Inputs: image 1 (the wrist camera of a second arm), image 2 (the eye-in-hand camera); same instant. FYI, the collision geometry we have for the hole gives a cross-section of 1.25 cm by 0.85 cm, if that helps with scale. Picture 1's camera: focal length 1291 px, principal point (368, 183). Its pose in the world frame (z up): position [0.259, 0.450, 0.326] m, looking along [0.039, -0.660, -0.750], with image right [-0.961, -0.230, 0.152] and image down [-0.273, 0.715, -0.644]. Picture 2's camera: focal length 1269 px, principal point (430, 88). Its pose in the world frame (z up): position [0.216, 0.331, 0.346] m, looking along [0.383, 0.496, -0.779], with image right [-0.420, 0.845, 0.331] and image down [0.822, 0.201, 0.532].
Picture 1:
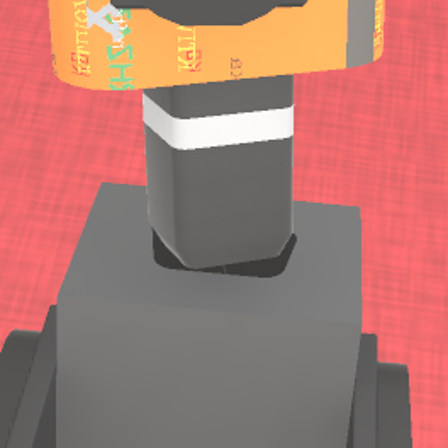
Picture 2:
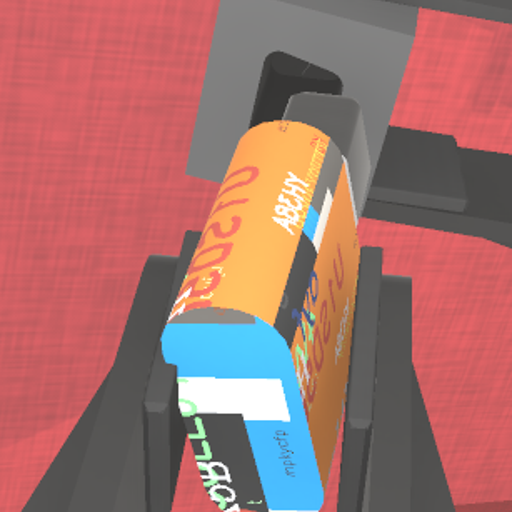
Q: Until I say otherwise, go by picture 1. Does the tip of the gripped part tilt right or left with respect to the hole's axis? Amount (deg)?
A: right, 5 degrees
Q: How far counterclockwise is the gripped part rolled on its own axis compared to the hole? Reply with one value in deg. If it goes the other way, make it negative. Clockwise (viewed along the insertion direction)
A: 21
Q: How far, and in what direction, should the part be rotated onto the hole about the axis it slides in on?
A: 21 degrees clockwise
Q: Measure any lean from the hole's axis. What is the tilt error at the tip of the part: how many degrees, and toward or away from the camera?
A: 3° toward the camera
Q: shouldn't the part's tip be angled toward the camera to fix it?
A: no
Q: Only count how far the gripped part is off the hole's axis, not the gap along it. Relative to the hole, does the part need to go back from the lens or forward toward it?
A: Back from the lens, 4 mm.
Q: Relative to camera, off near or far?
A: Near
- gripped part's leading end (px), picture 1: (225, 246)
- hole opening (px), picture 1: (222, 247)
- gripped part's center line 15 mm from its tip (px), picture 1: (223, 68)
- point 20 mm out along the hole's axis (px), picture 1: (238, 22)
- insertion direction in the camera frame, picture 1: [-0.11, 0.89, 0.44]
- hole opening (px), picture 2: (295, 108)
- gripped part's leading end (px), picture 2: (334, 128)
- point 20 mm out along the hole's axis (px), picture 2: (263, 224)
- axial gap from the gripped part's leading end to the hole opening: 3 mm
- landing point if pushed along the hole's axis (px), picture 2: (337, 114)
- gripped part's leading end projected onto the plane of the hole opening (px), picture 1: (223, 275)
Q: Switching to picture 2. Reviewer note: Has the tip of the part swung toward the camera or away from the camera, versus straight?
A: The tip has swung 5° toward the camera.
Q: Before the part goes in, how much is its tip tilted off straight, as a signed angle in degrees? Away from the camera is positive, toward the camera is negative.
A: -5°
